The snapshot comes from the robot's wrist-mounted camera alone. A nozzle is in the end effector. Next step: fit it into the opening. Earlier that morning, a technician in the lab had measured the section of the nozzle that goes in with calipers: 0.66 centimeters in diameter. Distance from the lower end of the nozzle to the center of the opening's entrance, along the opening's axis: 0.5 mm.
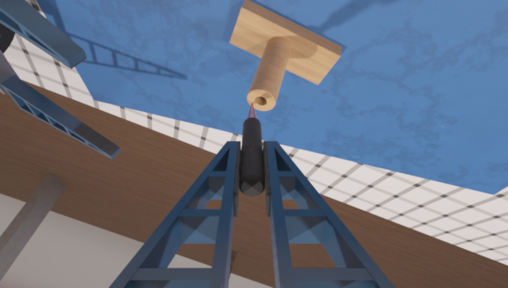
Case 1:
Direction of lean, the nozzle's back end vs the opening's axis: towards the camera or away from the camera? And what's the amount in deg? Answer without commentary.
Towards, 30 degrees
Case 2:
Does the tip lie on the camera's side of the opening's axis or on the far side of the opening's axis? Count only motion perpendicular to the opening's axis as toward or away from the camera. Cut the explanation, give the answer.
Far side
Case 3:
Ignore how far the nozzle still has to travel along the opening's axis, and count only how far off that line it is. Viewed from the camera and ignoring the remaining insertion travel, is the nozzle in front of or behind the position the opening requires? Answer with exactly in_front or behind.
behind
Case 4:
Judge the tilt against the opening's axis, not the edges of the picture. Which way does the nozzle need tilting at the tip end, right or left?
Right
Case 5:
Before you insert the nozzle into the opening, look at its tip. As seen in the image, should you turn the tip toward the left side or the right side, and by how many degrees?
The right side, 7 degrees
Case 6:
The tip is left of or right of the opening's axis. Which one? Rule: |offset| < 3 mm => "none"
Left
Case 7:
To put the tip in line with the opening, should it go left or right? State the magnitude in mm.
Right, 4.5 mm
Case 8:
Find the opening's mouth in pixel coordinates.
[260, 101]
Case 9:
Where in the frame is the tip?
[252, 104]
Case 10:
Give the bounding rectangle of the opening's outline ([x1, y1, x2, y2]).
[254, 96, 266, 105]
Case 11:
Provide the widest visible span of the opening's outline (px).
12 px
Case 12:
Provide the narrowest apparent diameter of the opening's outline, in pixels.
9 px
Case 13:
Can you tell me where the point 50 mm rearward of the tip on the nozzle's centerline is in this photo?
[252, 139]
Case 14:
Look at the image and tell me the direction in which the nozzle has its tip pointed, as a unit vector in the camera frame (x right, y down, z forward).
[0.00, -0.45, 0.89]
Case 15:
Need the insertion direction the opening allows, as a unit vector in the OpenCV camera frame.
[0.25, -0.79, 0.56]
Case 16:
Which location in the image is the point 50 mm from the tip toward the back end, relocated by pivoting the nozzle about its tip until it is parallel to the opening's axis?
[227, 171]
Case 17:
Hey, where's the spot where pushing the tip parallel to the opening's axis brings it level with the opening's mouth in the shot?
[252, 103]
